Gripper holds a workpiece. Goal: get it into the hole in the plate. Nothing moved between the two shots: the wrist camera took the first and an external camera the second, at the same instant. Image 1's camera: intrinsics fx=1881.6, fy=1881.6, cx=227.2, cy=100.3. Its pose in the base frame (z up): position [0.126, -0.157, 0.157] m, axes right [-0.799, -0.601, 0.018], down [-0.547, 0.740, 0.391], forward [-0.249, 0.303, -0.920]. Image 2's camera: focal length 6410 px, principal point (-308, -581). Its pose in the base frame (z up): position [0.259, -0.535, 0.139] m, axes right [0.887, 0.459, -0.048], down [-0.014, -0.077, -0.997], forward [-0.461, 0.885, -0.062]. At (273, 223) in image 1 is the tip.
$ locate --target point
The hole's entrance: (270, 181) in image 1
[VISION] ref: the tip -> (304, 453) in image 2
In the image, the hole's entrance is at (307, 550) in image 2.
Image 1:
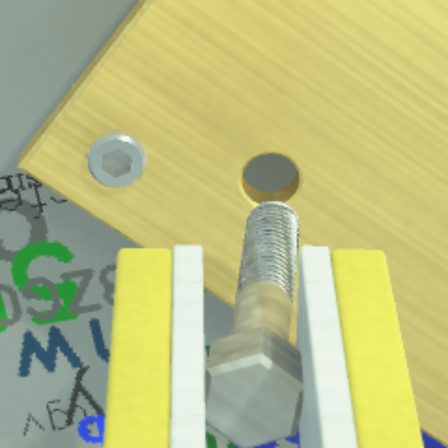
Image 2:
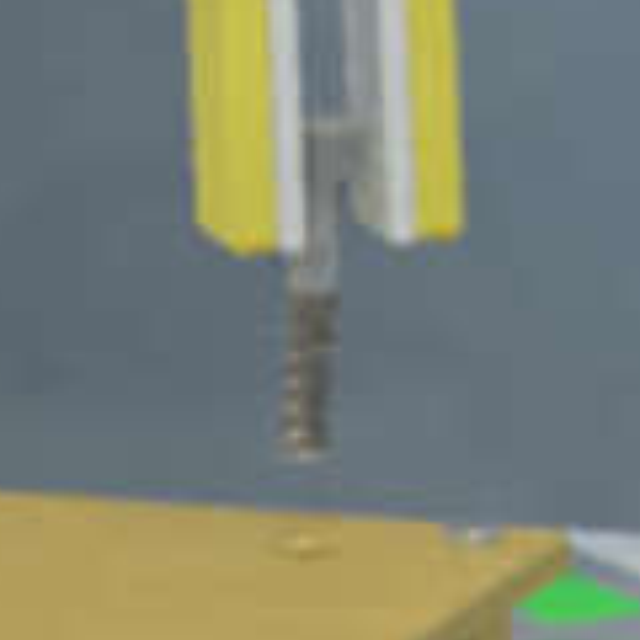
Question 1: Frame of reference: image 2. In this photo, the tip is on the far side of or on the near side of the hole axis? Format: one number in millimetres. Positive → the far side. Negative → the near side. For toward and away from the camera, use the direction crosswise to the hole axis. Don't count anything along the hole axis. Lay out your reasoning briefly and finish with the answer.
Image 2: tip at (304, 453), hole at (307, 550)
Image 1: tip at (273, 223), hole at (270, 181)
Let g be the gap along the axis, d the offset away from image 2's camera, and s the offset to the right in image 2
s ≈ 0.1 mm
In image 2 it looks 6.9 mm out along the axis: 0.97 g + 0.24 d = 6.9
In image 1 it looks 3.1 mm out along the axis: 0.43 g + 0.85 d - 0.3 s = 3.1
Solving: g = 7.1 mm, d = 0.1 mm
Answer: +0.1

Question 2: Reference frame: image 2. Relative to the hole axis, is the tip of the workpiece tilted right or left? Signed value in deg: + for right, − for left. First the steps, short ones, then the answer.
Tip at (304, 453)
20 mm back along its center line: (317, 178)
If it were straight, that would be at (292, 179)
The difference has a component of 25.1 px right
At about 13.92 px/mm, that's 25.1 / 13.92 = 1.8 mm
Its back end leans asin(1.8 / 20) = 5° that way, so its tip points left
Answer: -5

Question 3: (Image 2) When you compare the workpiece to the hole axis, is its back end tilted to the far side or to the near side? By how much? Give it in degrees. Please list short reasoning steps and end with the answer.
Tip at (304, 453)
20 mm back along its center line: (317, 178)
If it were straight, that would be at (292, 179)
The difference has a component of 2.0 px to the far side
At about 2.55 px/mm, that's 2.0 / 2.55 = 0.8 mm
Its back end leans asin(0.8 / 20) = 2° that way, so its tip points to the near side
Answer: far side, 2°

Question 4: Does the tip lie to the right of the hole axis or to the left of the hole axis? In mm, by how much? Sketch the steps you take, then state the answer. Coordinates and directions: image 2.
Tip at (304, 453), hole at (307, 550)
Gap along the axis ≈ 7.1 mm
Pushed straight in, it lands at (308, 550)
Its miss has a component of 0.8 px right
Scale that way ≈ 13.88 px/mm
Offset = 0.8 / 13.88 = 0.1 mm
Answer: right, 0.1 mm
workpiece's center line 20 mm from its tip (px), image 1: (255, 369)
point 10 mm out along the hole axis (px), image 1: (276, 241)
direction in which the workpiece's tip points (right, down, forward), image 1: [0.08, -0.40, 0.91]
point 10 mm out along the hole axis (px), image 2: (302, 413)
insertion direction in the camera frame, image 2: [0.05, 1.00, 0.06]
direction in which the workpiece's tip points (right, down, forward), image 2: [-0.05, 1.00, 0.03]
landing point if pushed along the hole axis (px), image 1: (269, 181)
